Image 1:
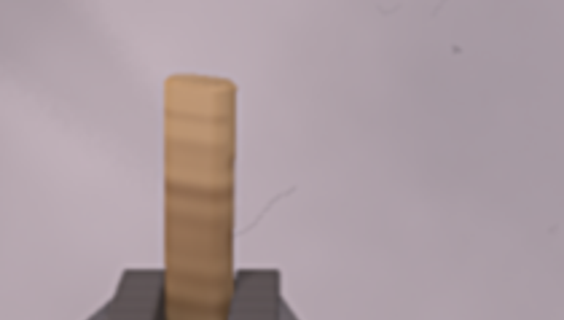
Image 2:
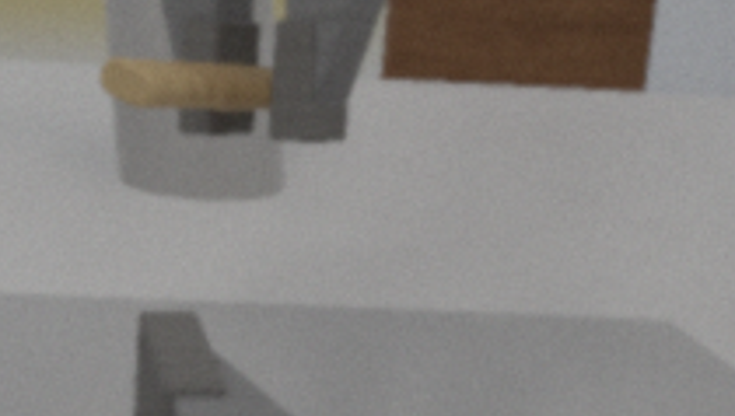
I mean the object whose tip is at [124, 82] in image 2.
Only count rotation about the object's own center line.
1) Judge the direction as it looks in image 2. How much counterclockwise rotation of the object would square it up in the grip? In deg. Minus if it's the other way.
19
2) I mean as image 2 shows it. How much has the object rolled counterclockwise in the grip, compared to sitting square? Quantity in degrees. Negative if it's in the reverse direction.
-19
